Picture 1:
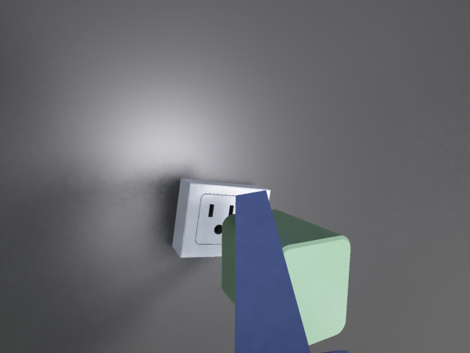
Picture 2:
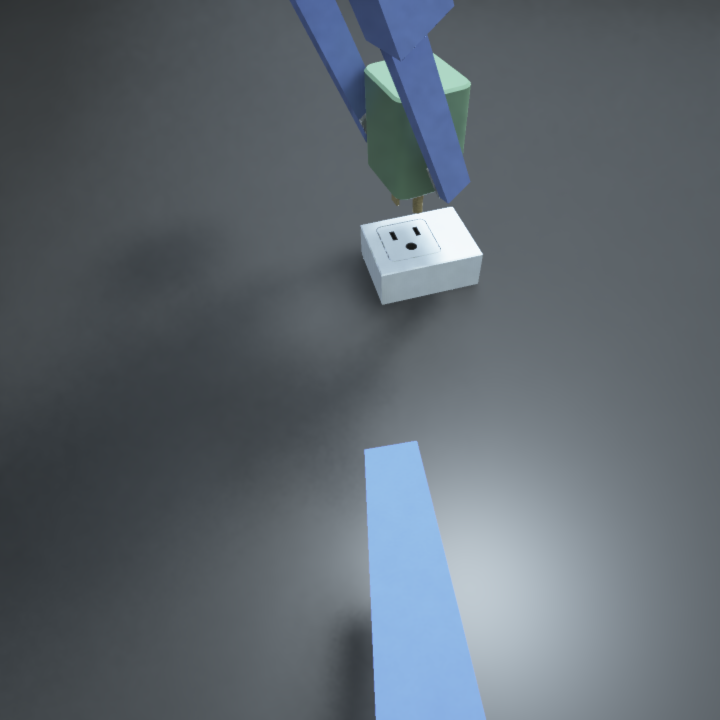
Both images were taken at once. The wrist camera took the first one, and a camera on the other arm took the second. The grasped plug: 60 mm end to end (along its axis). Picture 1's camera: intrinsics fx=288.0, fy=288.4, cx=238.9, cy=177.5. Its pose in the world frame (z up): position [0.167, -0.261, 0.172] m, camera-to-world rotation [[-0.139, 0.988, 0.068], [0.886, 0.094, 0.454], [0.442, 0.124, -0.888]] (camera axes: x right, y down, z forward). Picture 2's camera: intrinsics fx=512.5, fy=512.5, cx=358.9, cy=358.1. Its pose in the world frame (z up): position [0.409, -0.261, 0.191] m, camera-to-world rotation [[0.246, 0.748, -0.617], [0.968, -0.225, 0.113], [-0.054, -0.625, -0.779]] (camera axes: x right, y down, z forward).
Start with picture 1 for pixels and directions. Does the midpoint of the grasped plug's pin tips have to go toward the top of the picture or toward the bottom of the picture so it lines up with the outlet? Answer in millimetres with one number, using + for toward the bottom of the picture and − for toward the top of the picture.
-4.1
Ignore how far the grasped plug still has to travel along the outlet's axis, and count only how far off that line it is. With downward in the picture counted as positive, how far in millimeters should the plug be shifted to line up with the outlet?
-4.1 mm
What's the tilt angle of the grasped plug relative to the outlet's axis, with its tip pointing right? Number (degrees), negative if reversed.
0
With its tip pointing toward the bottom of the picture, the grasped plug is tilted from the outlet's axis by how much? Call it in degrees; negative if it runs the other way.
0
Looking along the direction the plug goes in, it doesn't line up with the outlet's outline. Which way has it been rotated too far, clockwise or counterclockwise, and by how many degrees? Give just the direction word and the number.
counterclockwise 8
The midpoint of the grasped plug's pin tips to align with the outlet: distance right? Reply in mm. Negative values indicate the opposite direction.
0.4
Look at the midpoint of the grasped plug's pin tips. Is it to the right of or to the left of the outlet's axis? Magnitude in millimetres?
left, 0.4 mm
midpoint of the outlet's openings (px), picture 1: (220, 219)
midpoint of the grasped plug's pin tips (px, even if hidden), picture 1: (236, 239)
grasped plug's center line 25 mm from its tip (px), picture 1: (261, 256)
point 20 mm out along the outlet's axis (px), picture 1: (234, 229)
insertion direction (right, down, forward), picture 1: [-0.44, -0.12, 0.89]
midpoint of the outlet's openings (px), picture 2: (407, 239)
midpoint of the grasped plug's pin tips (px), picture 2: (411, 205)
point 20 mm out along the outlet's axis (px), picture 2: (408, 206)
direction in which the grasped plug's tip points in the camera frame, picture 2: [0.05, 0.63, 0.78]
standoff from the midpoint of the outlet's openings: 23.5 mm
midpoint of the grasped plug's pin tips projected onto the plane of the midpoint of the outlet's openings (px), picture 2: (410, 244)
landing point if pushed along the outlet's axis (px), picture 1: (219, 226)
